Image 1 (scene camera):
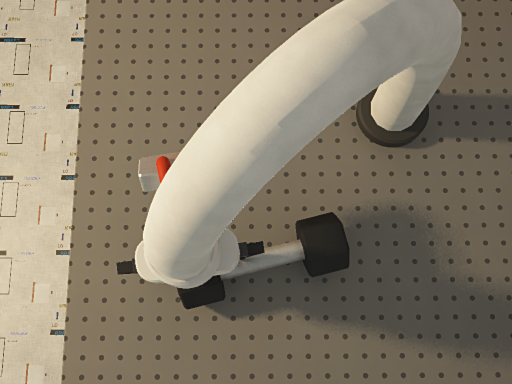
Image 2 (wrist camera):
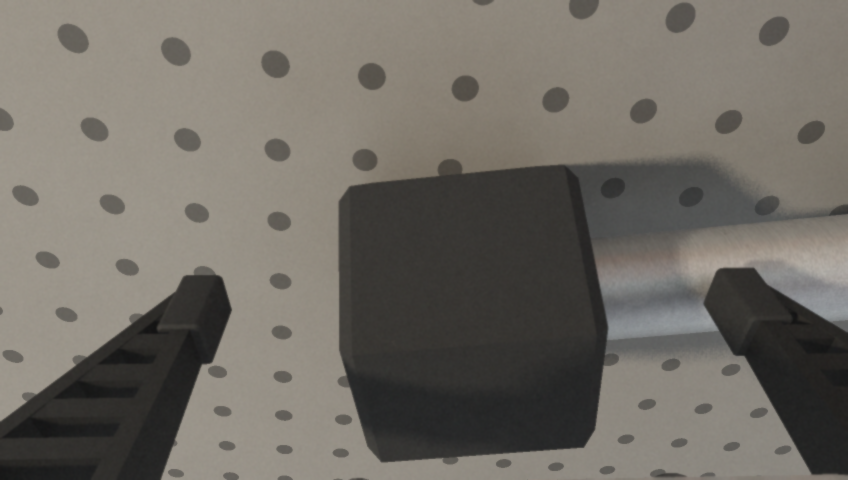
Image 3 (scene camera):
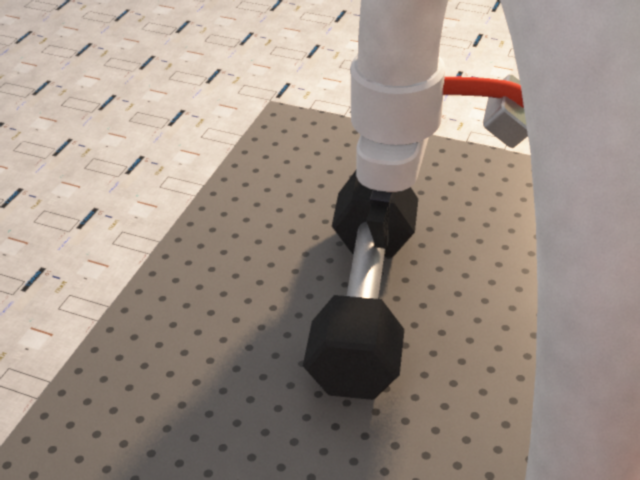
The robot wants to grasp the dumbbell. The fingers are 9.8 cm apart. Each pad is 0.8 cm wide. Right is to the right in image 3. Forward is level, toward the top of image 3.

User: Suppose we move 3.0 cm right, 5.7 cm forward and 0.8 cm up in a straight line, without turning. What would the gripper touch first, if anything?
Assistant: The dumbbell
